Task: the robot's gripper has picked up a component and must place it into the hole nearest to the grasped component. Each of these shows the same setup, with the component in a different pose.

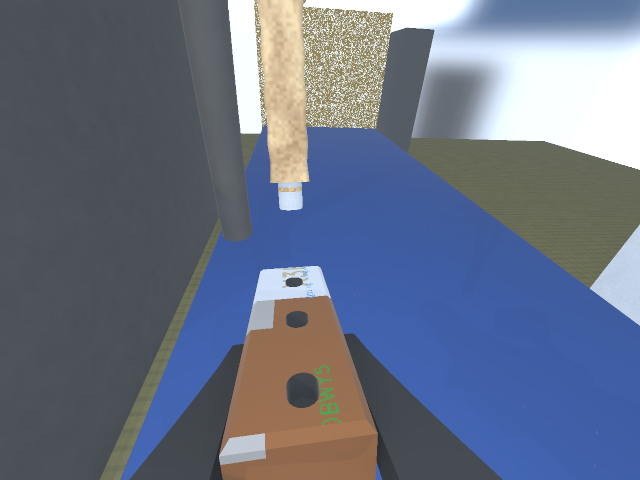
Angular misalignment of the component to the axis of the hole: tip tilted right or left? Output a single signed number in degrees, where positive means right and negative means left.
0
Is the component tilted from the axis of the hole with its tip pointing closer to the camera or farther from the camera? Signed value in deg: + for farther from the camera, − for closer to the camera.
0
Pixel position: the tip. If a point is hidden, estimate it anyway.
(291, 207)
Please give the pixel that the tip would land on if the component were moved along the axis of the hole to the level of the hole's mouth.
(297, 318)

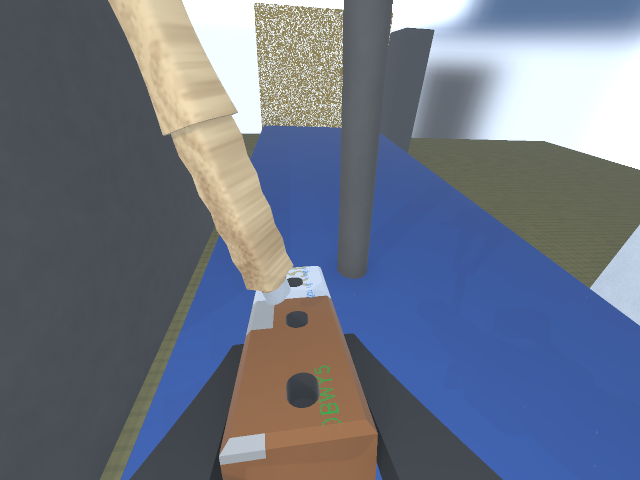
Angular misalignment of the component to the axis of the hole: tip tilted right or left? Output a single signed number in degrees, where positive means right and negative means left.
16
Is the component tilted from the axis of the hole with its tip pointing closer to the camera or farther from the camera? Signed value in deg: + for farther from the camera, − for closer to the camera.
9
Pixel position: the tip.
(279, 295)
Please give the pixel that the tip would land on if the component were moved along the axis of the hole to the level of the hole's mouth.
(280, 320)

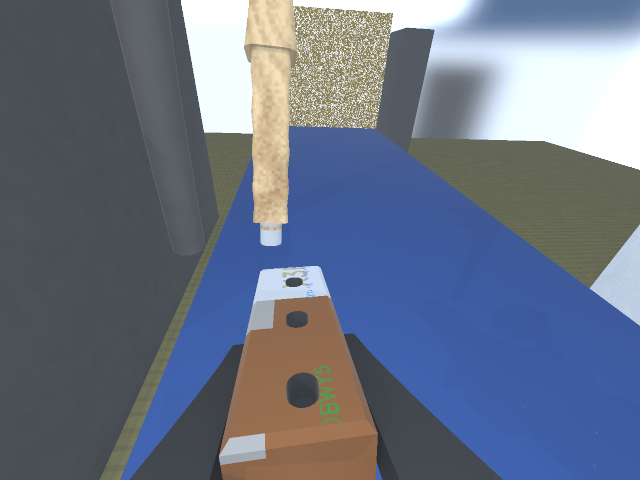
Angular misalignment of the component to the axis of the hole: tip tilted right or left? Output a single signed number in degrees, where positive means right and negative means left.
-4
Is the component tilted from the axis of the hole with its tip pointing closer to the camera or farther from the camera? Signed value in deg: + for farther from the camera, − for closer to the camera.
0
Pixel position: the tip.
(271, 242)
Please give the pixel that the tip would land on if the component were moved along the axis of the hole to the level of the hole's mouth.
(276, 310)
